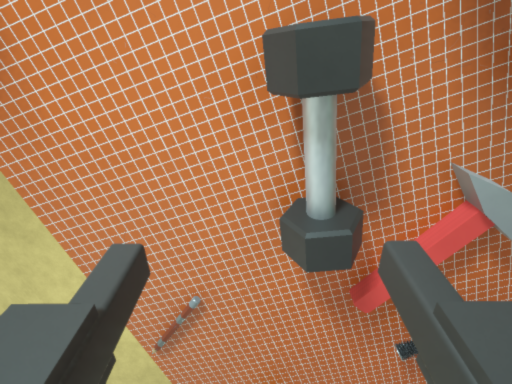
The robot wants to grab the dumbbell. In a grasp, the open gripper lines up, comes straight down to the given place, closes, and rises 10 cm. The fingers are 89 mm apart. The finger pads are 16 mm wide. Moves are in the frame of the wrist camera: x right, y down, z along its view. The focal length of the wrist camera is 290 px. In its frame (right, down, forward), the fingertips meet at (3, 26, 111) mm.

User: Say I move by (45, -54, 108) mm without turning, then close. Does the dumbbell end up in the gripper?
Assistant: No

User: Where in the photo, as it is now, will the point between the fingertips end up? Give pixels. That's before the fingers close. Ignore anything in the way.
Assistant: (318, 154)

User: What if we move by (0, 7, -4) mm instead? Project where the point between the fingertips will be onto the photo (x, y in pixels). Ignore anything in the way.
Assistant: (264, 280)

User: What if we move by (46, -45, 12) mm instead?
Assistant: (369, 145)

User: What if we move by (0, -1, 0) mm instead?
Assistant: (262, 256)
